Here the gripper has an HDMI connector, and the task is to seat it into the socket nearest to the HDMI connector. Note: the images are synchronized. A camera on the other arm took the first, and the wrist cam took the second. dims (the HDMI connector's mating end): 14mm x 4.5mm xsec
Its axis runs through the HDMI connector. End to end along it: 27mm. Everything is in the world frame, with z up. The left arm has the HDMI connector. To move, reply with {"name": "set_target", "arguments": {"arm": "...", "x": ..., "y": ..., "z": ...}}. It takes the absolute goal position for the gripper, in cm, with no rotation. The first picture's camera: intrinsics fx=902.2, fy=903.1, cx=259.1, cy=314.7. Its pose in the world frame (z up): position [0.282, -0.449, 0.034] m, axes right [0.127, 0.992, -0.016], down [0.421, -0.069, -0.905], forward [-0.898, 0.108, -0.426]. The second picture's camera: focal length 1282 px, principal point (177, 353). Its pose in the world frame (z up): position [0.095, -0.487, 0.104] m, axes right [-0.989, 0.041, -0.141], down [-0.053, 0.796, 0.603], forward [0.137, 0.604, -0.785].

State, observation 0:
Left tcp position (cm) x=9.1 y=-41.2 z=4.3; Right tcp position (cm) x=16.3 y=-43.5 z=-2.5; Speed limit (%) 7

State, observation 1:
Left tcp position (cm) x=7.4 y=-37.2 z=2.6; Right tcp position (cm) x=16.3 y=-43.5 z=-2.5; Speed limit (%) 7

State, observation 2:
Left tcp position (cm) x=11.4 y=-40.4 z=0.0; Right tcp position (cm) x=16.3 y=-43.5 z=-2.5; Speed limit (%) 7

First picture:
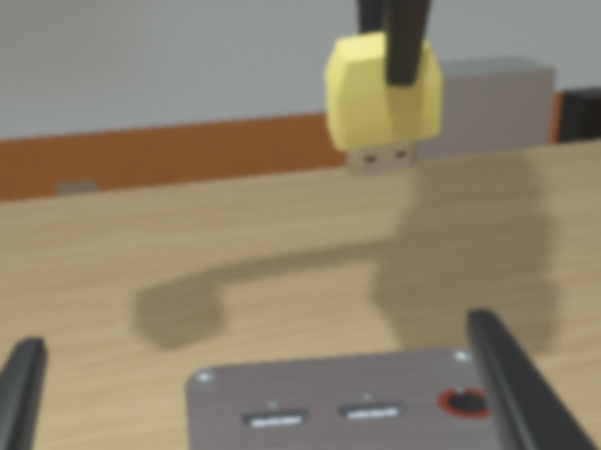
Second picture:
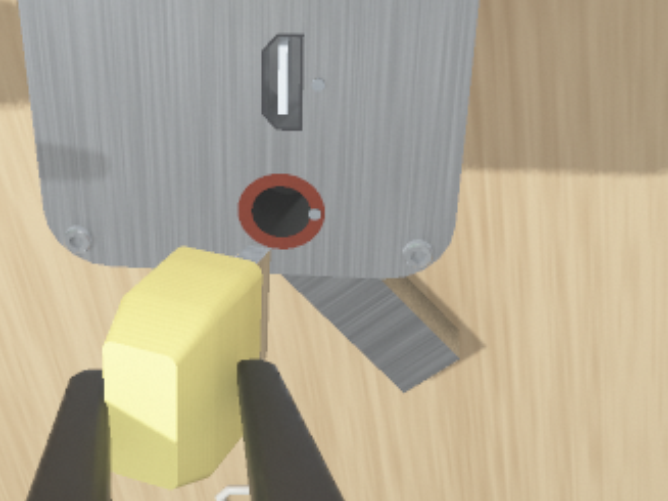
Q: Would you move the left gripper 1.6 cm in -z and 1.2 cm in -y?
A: {"name": "set_target", "arguments": {"arm": "left", "x": 11.4, "y": -41.6, "z": -1.6}}
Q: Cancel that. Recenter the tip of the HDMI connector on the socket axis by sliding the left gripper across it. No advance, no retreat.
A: {"name": "set_target", "arguments": {"arm": "left", "x": 11.5, "y": -40.4, "z": 0.0}}
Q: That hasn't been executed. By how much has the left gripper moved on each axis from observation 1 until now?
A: x=4.0 y=-3.2 z=-2.6
